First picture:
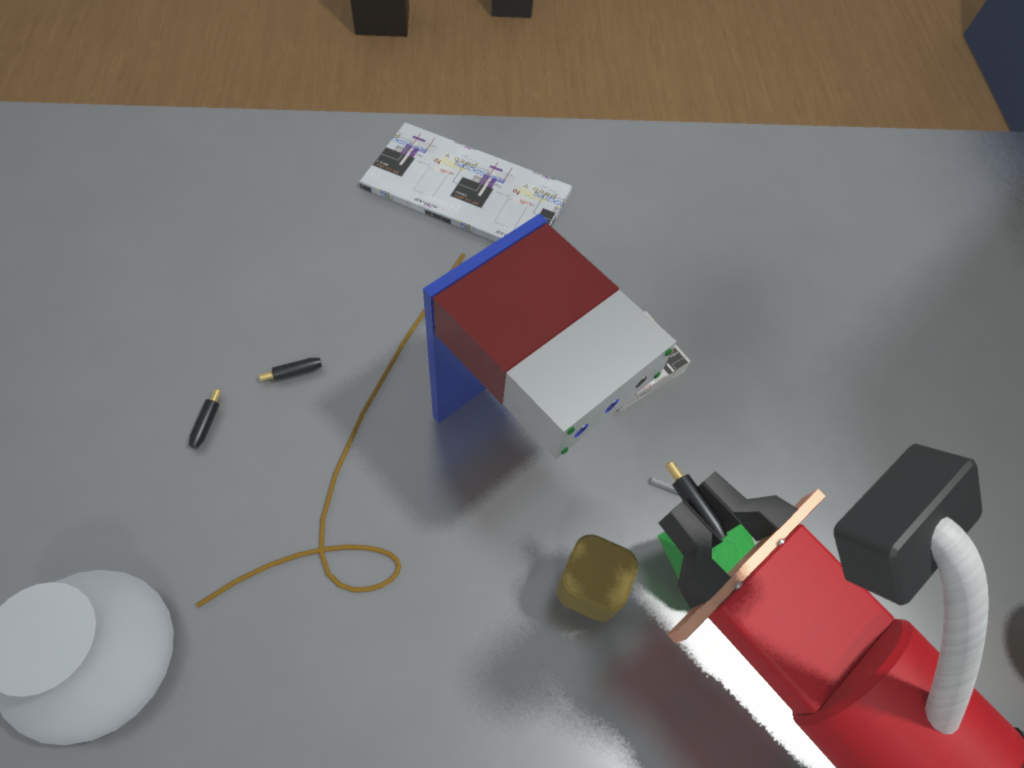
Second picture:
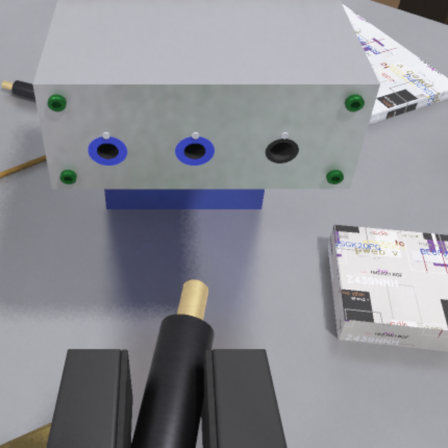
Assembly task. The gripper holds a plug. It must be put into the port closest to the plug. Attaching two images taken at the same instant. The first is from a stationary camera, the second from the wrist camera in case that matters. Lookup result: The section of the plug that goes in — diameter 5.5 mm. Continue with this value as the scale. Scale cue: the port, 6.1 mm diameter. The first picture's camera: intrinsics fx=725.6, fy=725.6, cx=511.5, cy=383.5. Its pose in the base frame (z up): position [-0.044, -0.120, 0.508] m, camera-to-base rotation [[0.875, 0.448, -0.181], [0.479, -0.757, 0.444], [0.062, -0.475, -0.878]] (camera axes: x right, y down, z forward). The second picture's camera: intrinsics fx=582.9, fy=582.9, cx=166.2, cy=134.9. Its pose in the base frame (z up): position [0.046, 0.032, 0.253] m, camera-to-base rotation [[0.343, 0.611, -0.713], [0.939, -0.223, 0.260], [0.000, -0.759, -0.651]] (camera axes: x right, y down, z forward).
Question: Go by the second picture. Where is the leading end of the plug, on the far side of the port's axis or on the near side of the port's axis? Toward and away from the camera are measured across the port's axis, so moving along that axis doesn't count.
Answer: Near side
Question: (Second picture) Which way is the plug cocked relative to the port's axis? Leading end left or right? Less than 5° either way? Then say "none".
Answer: Right
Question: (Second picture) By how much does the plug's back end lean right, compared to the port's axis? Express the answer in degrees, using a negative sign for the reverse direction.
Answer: -12
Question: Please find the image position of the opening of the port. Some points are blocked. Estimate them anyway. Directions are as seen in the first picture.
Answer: (611, 406)
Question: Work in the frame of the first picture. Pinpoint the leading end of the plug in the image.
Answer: (668, 463)
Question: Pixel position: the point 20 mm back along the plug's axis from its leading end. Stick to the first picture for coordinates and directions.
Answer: (690, 493)
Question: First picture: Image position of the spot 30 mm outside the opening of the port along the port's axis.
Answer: (650, 443)
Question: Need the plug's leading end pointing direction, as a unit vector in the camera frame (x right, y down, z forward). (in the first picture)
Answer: [-0.49, -0.78, 0.39]
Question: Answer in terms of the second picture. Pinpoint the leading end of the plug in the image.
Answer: (196, 285)
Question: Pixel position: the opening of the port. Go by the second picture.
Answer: (194, 151)
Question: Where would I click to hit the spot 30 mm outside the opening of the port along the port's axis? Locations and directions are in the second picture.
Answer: (199, 235)
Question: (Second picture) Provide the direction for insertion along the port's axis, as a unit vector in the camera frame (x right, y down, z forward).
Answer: [0.00, -0.65, 0.76]
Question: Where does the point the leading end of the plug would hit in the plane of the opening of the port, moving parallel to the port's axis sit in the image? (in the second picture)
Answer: (190, 146)
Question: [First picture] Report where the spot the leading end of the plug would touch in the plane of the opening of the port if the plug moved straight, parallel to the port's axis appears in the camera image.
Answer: (610, 406)
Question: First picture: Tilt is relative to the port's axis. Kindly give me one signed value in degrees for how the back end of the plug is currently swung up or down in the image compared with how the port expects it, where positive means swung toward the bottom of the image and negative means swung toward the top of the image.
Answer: +11°
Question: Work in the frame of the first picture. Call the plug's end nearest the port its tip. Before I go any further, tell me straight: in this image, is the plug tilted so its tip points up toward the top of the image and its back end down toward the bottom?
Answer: Yes
